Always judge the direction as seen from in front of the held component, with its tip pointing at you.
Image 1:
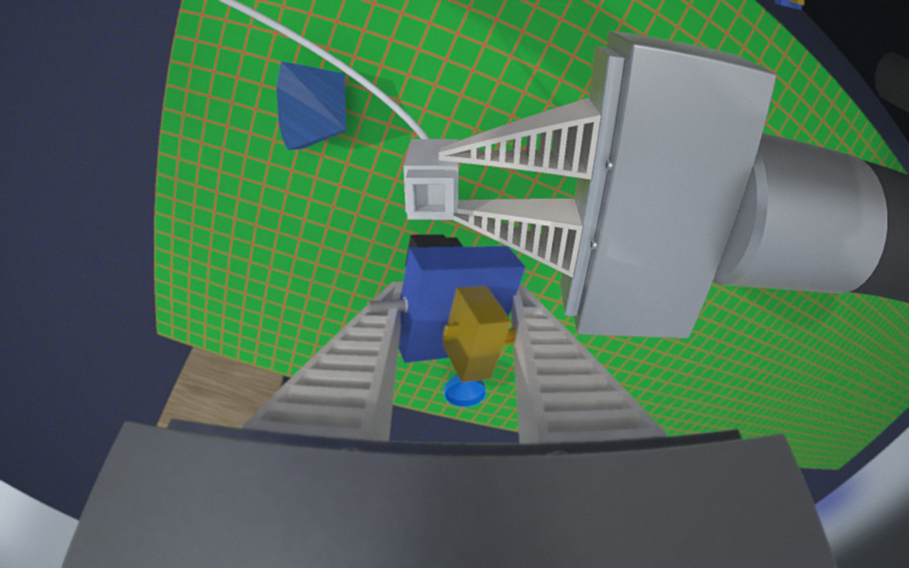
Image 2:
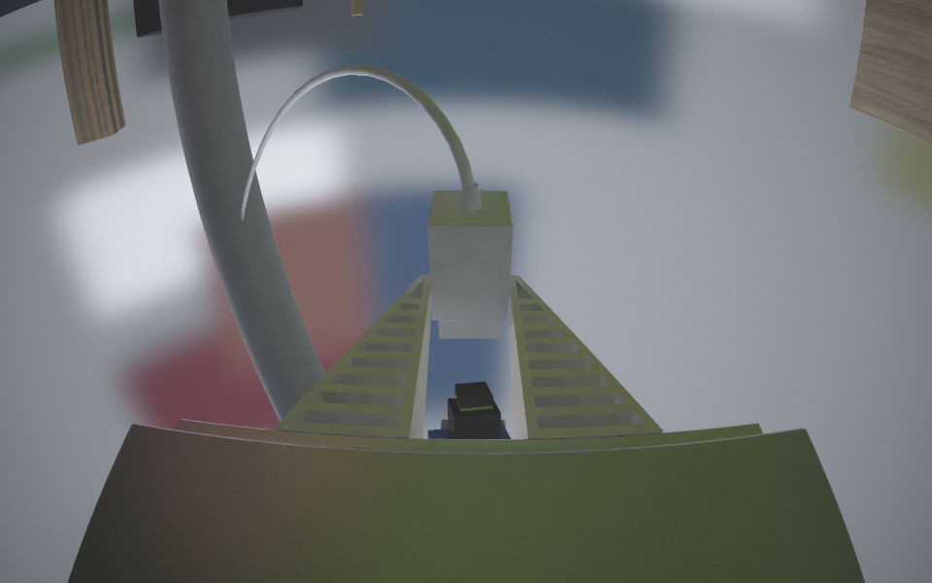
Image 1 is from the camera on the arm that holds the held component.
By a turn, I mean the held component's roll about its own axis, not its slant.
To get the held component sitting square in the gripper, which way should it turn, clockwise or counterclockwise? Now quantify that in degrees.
12° clockwise
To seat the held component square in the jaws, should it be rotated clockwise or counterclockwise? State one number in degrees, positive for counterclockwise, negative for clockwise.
-12
